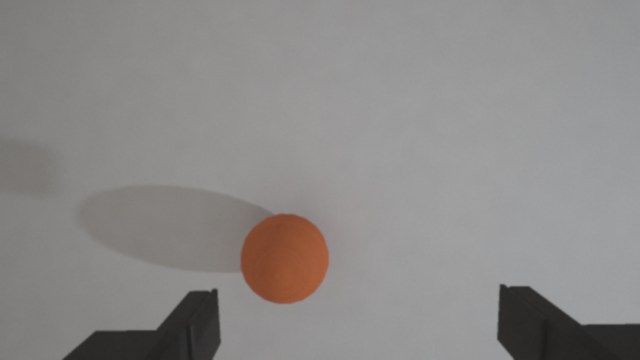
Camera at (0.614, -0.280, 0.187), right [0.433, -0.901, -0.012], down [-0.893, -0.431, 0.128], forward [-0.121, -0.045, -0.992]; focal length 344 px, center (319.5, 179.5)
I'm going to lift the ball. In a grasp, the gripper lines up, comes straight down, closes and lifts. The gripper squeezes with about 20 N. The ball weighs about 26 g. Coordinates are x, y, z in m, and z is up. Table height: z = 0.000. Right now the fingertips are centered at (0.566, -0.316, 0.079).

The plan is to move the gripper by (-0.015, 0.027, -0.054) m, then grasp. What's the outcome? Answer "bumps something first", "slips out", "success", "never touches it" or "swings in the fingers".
success
